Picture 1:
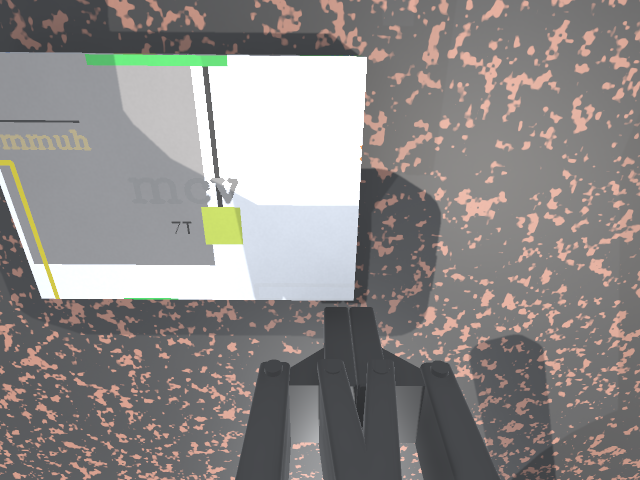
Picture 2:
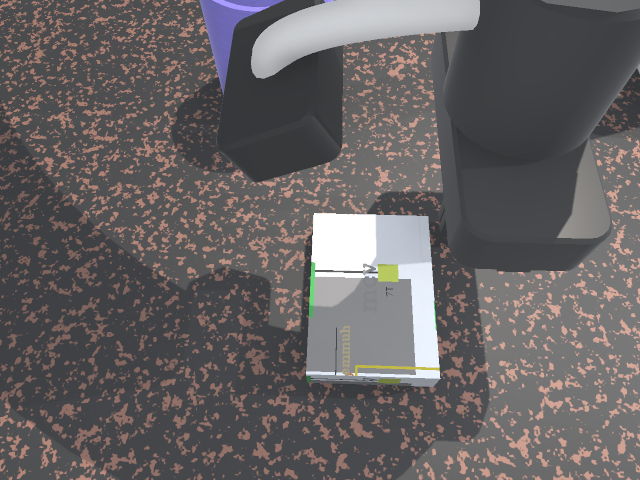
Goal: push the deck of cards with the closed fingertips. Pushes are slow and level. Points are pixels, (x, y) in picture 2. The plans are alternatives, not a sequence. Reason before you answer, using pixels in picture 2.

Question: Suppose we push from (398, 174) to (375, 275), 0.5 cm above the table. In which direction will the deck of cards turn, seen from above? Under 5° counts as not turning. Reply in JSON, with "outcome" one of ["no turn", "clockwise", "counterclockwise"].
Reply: Center of mass: (370, 295)
The line of the push goes through the center of mass.
That leaves almost no lever to turn it.
Answer: {"outcome": "no turn"}

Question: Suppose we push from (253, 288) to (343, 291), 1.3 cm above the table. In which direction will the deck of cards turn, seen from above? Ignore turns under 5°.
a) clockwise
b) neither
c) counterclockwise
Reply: Center of mass: (370, 295)
Looking along the push, its line passes 0.1 cm left of the center of mass.
That leaves almost no lever to turn it.
Answer: b

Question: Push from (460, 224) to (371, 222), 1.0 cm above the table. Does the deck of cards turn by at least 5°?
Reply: Center of mass: (370, 295)
Looking along the push, its line passes 4.5 cm right of the center of mass.
Pushing on the right turns it counterclockwise.
Answer: Yes.

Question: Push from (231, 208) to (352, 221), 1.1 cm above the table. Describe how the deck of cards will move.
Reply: Center of mass: (370, 295)
Looking along the push, its line passes 4.4 cm left of the center of mass.
Pushing on the left turns it clockwise.
Answer: It slides, and turns clockwise by about 25° (seen from above).

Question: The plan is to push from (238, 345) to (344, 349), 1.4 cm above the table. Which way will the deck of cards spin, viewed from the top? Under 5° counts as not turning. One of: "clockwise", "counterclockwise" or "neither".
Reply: Center of mass: (370, 295)
Looking along the push, its line passes 3.1 cm right of the center of mass.
Pushing on the right turns it counterclockwise.
Answer: counterclockwise

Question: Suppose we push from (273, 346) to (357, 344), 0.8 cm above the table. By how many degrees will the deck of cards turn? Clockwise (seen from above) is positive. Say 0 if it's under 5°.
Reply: Center of mass: (370, 295)
Looking along the push, its line passes 2.7 cm right of the center of mass.
Pushing on the right turns it counterclockwise.
Answer: -26

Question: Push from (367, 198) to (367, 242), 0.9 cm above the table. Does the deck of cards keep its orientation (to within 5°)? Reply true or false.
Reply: Center of mass: (370, 295)
Looking along the push, its line passes 0.1 cm right of the center of mass.
That leaves almost no lever to turn it.
Answer: true

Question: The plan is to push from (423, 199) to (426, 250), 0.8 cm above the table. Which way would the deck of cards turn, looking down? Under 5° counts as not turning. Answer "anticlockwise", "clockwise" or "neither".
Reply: Center of mass: (370, 295)
Looking along the push, its line passes 3.2 cm left of the center of mass.
Pushing on the left turns it clockwise.
Answer: clockwise
